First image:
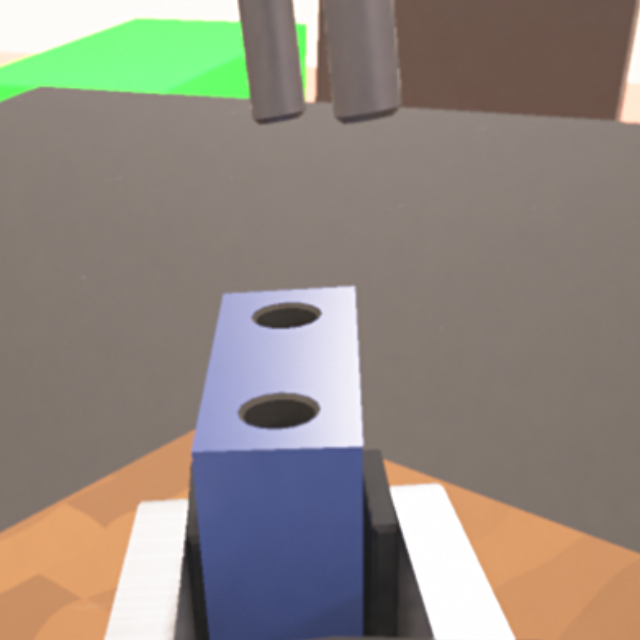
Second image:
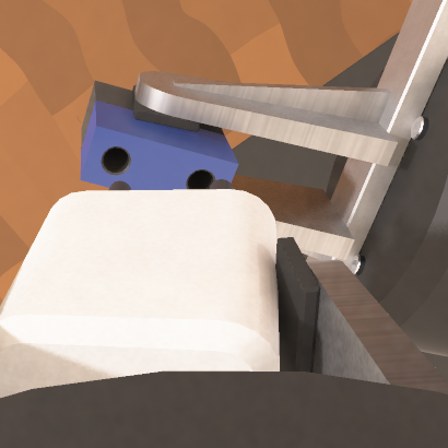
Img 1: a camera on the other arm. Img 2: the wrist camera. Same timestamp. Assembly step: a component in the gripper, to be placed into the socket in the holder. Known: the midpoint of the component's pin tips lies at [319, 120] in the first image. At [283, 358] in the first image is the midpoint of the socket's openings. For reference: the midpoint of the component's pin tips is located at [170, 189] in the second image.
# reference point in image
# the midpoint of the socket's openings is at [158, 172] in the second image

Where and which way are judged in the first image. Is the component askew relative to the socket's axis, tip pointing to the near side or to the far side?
near side
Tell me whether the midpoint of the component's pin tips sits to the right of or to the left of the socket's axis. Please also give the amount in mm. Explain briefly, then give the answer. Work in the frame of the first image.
Tip at [319, 120], socket at [283, 358]
Gap along the axis ≈ 18.4 mm
Pushed straight in, it lands at [324, 355]
Its miss has a component of 41.3 px right
Scale that way ≈ 12.16 px/mm
Offset = 41.3 / 12.16 = 3.4 mm
Answer: right, 3.4 mm
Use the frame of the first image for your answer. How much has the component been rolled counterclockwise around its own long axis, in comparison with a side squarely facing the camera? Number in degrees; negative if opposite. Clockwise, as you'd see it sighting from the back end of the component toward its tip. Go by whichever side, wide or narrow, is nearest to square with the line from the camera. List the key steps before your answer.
Across its tip, its midline runs from [292, 125] to [346, 114]
Square to the camera, that would run from [291, 125] to [348, 114]
So it's rolled about 19° counterclockwise
Answer: 19
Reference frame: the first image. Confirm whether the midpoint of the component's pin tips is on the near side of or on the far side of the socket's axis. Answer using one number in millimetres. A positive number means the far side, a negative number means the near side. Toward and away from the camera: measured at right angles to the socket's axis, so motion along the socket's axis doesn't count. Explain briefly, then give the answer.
The first image: tip at [319, 120], socket at [283, 358]
The second image: tip at [170, 189], socket at [158, 172]
Let g be the gap along the axis, d the offset away from the first image's camera, and s the offset to the right in the first image
s ≈ 3.4 mm
In the first image it looks 16.9 mm out along the axis: 0.92 g + 0.4 d - 0.01 s = 16.9
In the second image it looks 1.4 mm across the axis (right is positive): -0.88 d + 0.48 s = 1.4
Solving: g = 18.3 mm, d = 0.3 mm
Answer: 0.3
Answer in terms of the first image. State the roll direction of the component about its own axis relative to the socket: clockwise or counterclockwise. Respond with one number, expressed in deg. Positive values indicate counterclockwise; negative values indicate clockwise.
21
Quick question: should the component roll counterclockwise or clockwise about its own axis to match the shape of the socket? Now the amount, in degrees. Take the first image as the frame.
clockwise, 21°
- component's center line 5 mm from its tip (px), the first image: [311, 45]
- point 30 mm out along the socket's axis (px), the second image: [172, 231]
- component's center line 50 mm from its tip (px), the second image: [133, 340]
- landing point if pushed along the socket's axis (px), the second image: [162, 156]
